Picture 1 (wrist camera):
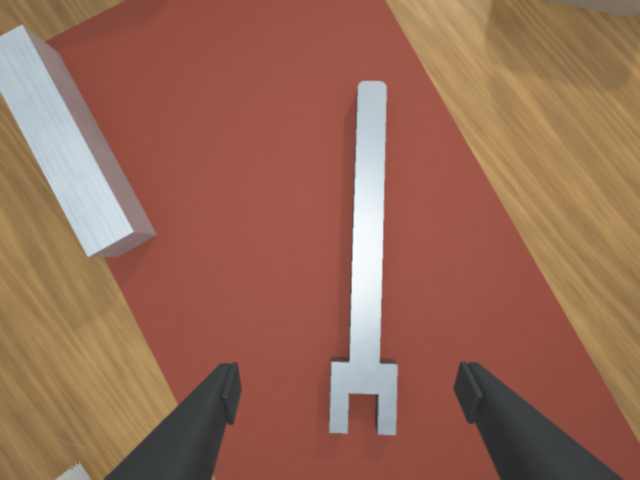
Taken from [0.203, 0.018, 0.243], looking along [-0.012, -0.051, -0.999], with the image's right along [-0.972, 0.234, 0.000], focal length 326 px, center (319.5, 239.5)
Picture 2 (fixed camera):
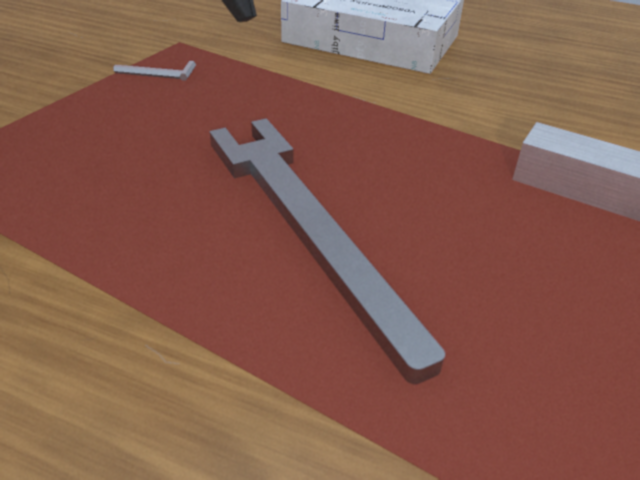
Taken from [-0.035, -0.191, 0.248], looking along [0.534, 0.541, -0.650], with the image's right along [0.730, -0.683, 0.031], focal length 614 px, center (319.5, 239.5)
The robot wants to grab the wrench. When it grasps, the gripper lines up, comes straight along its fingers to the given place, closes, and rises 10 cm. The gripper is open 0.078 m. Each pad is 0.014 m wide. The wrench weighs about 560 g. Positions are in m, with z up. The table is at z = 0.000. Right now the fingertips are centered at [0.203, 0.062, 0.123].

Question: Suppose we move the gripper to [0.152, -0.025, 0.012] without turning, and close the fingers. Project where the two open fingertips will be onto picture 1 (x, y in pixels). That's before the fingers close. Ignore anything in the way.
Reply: [320, 181] and [429, 181]

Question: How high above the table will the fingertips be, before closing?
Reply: 0.012 m

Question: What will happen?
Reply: It swings in the fingers, since they grip too far from its center of mass.

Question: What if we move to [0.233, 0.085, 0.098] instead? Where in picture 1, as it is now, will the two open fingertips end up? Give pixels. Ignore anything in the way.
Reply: [198, 423] and [378, 422]

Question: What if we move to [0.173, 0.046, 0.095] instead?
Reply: [313, 302] and [486, 302]

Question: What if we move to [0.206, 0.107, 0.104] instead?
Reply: [269, 469] and [458, 468]

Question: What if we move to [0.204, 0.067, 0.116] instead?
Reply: [244, 384] and [450, 383]
